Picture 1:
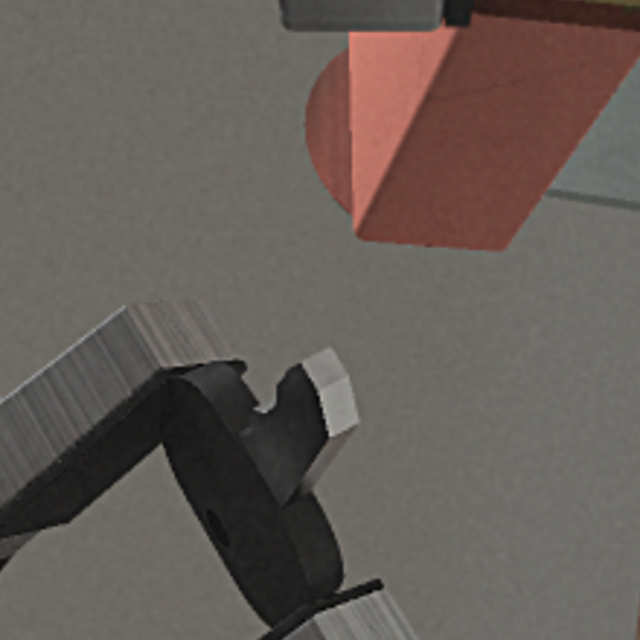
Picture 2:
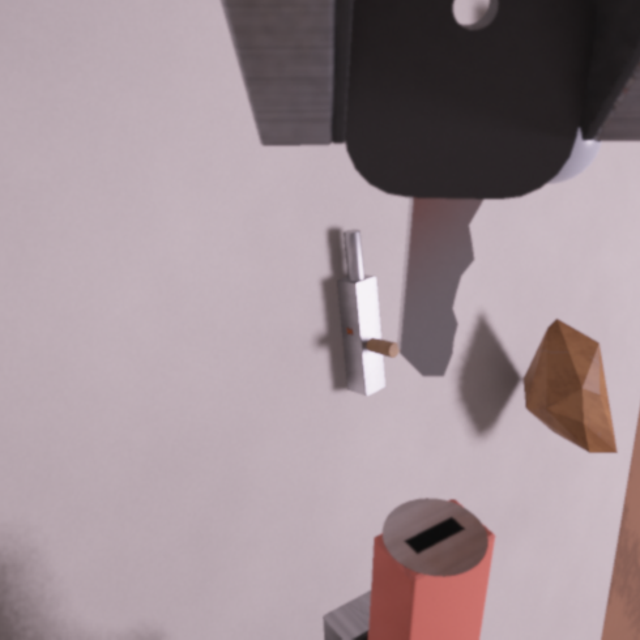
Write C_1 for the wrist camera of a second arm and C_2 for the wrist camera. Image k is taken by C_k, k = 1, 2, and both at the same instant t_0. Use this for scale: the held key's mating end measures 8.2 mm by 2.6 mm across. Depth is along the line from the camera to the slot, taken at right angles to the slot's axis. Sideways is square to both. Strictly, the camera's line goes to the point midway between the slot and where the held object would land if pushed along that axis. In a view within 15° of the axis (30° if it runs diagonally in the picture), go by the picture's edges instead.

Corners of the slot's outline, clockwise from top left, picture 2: (403, 541), (451, 516), (466, 529), (417, 555)
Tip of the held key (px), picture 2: (431, 370)
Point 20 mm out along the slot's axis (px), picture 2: (447, 413)
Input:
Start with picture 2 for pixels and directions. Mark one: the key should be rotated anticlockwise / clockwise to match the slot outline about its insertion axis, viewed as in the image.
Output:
anticlockwise
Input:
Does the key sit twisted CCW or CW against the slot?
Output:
It sits twisted 31.0° CW.
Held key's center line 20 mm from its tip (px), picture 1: (273, 454)
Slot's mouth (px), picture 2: (435, 535)
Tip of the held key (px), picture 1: (324, 368)
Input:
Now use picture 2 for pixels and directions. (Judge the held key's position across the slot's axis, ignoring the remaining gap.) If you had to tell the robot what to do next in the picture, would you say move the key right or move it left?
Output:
I'd say move it right.
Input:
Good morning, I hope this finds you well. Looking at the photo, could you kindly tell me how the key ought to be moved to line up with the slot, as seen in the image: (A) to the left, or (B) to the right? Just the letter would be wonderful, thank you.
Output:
B
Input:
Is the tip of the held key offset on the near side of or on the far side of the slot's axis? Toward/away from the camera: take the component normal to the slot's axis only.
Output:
Near side
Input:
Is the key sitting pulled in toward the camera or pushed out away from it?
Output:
Pulled in toward the camera, 2.4 mm.
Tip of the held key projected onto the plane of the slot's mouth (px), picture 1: (425, 187)
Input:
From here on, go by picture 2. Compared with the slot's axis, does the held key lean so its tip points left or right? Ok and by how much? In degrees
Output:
1.0° left
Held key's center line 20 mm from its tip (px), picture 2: (449, 207)
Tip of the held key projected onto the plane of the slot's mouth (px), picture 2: (416, 545)
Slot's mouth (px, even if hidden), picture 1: (425, 136)
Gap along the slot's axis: 27.6 mm
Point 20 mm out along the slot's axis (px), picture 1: (348, 282)
